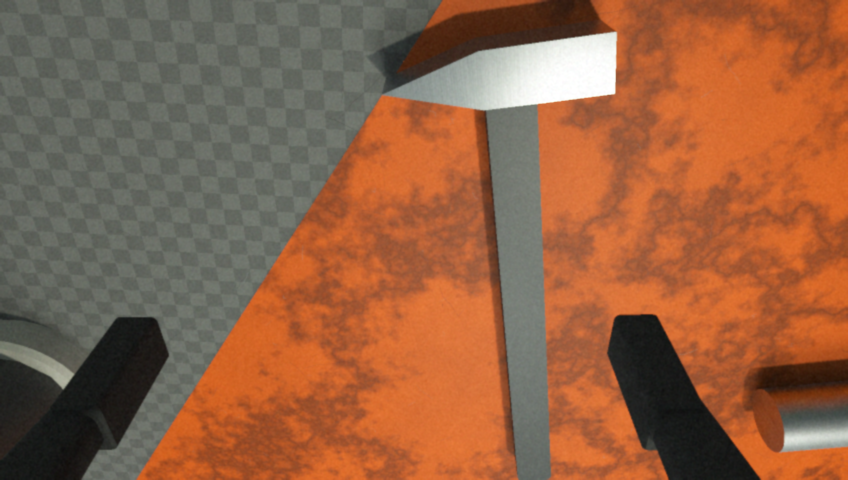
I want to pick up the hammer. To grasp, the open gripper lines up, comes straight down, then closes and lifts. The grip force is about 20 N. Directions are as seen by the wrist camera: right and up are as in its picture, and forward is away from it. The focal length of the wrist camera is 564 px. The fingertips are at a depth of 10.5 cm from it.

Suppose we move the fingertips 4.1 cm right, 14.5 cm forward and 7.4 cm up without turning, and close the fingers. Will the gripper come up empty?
No.

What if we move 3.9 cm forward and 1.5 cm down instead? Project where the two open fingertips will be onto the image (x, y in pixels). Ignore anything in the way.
(234, 367) and (558, 367)

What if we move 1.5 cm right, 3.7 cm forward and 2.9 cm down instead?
(289, 425) and (620, 425)

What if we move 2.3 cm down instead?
(164, 458) and (609, 459)

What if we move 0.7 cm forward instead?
(180, 330) and (598, 328)
